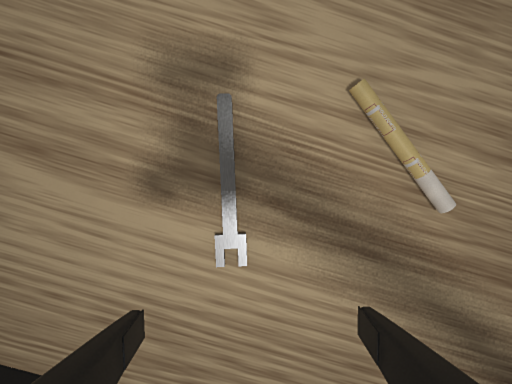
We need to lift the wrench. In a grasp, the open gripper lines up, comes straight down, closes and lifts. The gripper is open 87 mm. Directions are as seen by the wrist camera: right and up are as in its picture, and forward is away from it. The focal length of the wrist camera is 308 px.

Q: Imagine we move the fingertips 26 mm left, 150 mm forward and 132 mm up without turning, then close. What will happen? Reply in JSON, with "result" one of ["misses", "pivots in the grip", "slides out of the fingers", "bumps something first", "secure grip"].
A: {"result": "secure grip"}
